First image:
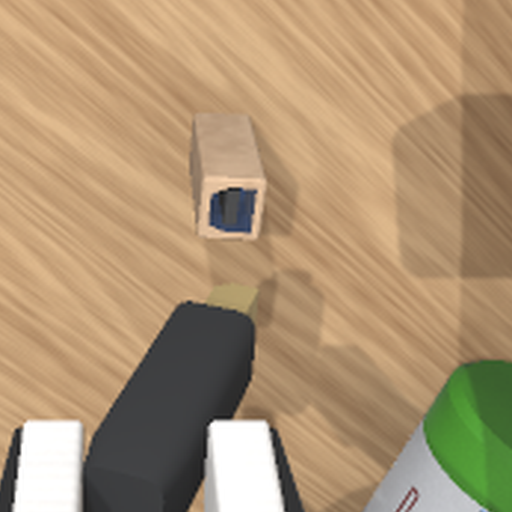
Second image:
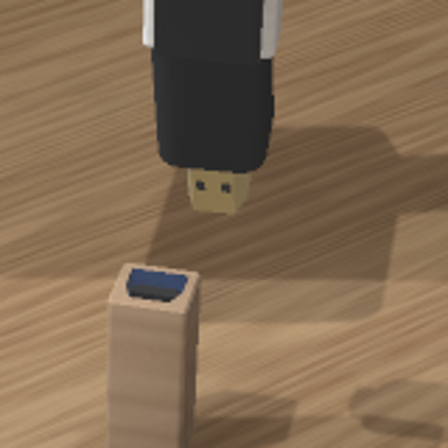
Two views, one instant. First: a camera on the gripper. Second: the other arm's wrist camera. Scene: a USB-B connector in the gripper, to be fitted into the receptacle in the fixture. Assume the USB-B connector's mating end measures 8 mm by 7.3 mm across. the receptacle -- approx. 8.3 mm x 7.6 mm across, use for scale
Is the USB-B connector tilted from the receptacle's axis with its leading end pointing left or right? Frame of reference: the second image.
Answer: right
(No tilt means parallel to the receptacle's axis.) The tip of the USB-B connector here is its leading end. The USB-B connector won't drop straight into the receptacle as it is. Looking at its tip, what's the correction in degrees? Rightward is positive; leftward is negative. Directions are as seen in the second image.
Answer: -3°
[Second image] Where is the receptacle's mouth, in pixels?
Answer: x=155, y=285
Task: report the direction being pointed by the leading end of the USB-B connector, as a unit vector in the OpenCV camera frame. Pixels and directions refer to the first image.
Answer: [0.36, -0.55, 0.75]
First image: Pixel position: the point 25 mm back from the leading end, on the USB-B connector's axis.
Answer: x=186, y=392
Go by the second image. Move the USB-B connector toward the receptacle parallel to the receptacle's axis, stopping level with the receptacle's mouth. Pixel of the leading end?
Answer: x=213, y=293
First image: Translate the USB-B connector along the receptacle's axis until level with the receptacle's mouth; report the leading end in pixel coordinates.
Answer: x=226, y=253
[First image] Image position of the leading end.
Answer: x=235, y=304
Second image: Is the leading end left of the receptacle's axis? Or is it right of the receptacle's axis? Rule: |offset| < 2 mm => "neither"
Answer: right
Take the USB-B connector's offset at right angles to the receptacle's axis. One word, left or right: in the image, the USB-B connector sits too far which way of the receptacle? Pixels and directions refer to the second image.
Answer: right
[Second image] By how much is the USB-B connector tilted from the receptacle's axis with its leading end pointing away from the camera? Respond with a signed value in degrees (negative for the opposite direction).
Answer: +21
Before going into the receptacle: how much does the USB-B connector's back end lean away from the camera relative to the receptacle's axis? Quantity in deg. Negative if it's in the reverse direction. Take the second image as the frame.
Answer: -21
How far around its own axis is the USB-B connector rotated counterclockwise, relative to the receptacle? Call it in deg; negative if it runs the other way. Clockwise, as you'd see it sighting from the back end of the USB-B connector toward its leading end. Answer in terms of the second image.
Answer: +3
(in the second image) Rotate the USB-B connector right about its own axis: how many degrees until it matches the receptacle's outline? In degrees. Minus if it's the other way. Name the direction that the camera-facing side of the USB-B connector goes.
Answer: -3
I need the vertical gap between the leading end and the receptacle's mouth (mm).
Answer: 16
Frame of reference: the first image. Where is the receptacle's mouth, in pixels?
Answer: x=231, y=210
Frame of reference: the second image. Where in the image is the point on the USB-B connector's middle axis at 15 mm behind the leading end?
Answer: x=215, y=119
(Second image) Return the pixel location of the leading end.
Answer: x=218, y=192
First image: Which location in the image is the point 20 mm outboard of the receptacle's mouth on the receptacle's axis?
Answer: x=243, y=271
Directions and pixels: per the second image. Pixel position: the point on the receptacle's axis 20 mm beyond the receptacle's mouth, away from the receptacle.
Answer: x=159, y=160
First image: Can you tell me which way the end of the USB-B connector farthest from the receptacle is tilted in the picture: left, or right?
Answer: Left
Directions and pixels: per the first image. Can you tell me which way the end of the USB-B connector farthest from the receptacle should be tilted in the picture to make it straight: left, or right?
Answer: Right
